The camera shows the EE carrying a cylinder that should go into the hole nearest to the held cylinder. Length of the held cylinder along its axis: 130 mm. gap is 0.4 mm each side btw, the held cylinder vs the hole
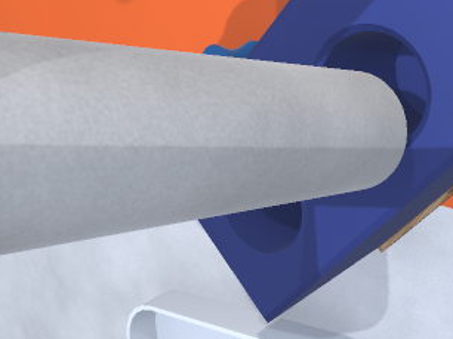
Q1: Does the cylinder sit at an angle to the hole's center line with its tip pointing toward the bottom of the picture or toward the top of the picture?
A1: Down
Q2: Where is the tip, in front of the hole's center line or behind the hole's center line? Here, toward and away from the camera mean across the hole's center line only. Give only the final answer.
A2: Behind
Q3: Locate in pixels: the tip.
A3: (352, 130)
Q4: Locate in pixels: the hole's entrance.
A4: (366, 91)
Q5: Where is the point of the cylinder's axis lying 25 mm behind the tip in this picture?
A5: (295, 132)
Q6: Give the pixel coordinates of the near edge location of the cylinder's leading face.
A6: (404, 115)
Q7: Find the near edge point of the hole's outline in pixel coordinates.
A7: (419, 73)
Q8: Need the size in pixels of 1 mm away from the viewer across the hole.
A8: 3.4
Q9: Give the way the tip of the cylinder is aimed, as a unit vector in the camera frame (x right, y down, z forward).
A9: [0.62, 0.03, 0.78]
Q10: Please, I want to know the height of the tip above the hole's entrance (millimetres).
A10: 5.5
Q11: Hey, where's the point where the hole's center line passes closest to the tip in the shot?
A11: (356, 94)
